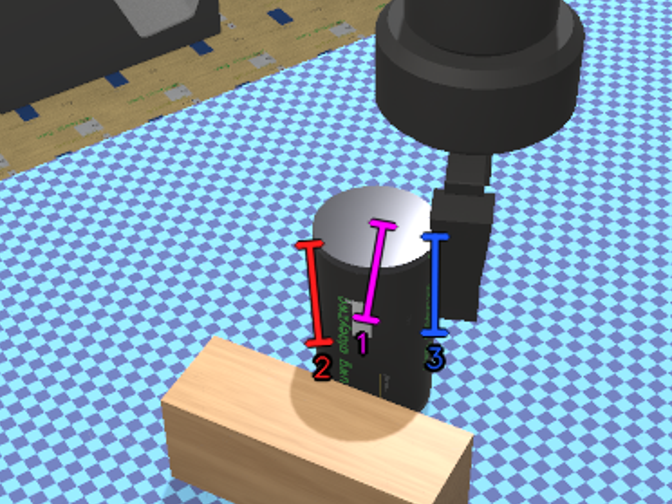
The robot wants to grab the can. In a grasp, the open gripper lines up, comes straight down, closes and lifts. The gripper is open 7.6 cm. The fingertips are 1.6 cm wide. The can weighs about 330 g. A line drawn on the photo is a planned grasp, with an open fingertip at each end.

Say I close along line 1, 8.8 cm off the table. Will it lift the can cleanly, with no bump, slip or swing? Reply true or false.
true
